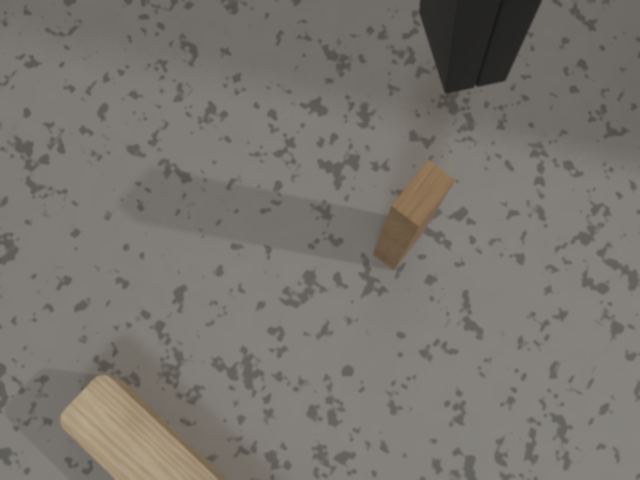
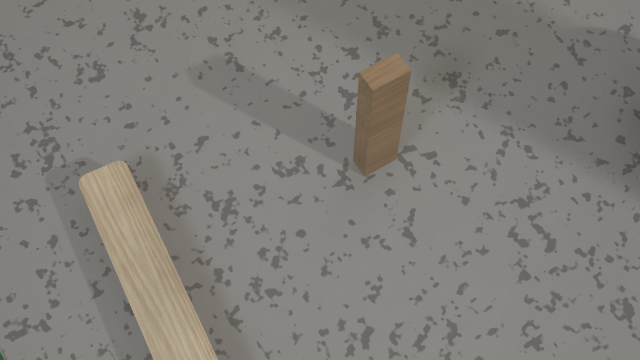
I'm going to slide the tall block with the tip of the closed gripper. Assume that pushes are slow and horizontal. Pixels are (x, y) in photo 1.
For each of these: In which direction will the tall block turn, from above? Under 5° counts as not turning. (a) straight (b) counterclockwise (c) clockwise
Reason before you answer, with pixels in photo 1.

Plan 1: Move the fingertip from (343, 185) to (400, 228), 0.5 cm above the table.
Center of mass: (408, 221)
Looking along the push, its line passes 0.5 cm left of the center of mass.
Pushing on the left turns it clockwise.
Answer: c
